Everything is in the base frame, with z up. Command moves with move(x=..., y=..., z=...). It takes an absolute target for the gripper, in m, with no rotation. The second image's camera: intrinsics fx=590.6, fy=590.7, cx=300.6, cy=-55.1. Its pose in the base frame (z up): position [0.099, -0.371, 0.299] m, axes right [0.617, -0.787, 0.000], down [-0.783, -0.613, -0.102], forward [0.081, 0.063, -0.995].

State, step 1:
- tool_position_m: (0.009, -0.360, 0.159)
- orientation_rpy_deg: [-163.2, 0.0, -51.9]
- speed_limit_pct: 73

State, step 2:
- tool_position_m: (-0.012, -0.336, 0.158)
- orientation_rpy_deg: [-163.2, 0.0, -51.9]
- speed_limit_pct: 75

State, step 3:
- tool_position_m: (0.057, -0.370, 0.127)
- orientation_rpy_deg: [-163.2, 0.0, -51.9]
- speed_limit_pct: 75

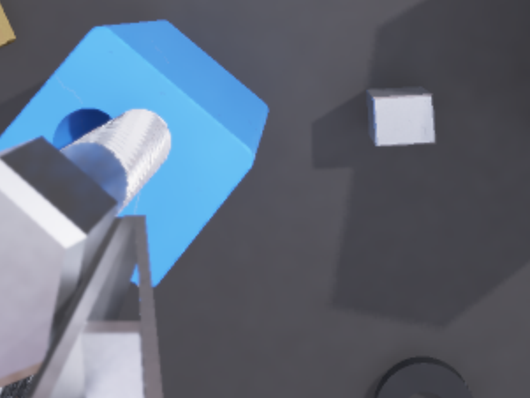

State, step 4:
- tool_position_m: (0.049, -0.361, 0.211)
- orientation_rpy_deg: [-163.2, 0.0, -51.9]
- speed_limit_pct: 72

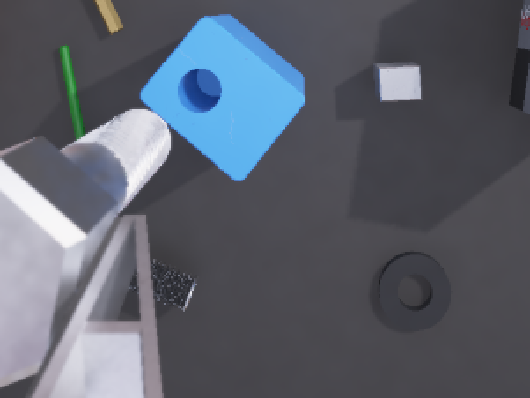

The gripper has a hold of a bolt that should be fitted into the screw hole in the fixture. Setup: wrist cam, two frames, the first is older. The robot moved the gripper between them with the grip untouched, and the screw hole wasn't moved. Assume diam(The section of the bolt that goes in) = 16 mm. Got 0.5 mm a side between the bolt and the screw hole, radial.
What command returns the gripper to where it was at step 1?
move(x=0.009, y=-0.360, z=0.159)

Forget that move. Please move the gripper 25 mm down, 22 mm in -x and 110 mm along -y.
move(x=0.027, y=-0.471, z=0.186)

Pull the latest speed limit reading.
72%
